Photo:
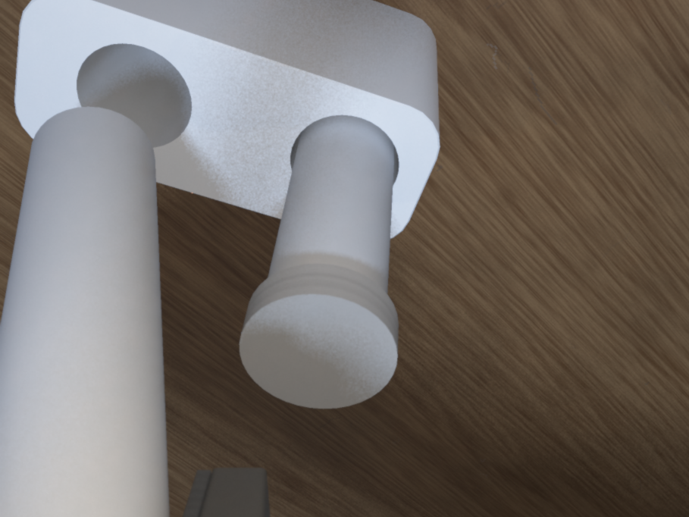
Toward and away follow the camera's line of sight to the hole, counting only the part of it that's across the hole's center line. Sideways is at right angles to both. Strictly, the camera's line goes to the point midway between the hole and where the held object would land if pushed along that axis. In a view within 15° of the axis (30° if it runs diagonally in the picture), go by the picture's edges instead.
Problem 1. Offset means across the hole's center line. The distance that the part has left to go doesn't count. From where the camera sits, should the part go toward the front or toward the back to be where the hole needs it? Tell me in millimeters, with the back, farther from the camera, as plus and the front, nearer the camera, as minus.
+0.7 mm
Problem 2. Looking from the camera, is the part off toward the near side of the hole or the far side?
Near side
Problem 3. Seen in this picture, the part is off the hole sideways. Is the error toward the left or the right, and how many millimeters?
Toward the left, 1.1 mm
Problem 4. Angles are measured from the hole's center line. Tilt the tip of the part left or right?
Right
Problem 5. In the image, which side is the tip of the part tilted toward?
Left
